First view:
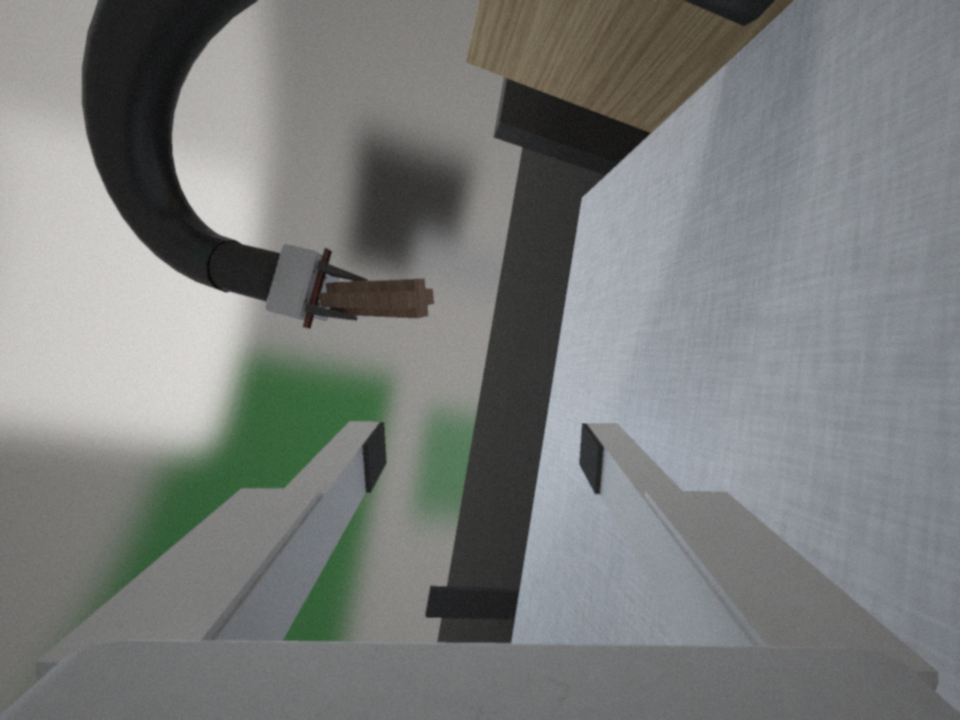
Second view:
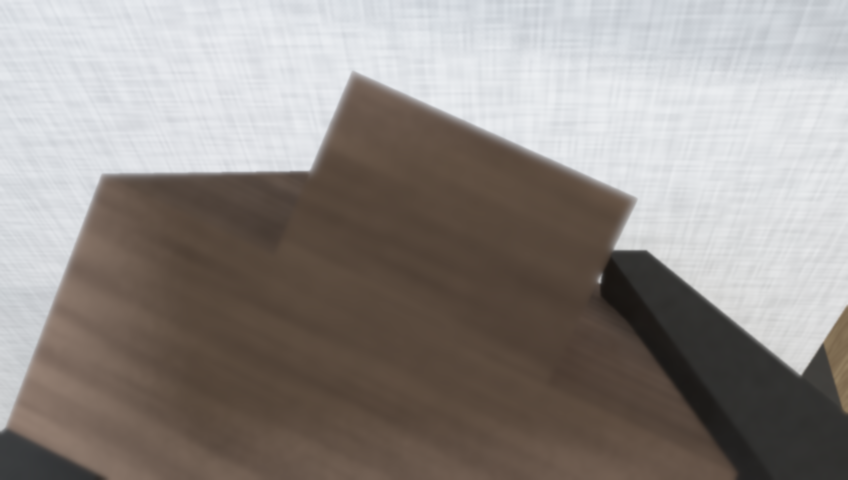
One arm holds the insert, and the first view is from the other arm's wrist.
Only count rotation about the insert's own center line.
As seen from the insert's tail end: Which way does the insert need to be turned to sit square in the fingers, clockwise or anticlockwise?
anticlockwise
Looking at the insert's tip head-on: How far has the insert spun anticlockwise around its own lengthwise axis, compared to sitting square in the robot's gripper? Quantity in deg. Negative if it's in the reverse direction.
24.4
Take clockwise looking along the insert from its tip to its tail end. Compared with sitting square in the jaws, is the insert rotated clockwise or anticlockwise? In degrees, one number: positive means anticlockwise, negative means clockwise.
24.4
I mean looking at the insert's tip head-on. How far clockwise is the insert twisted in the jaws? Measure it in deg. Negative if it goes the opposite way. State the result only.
-24.4
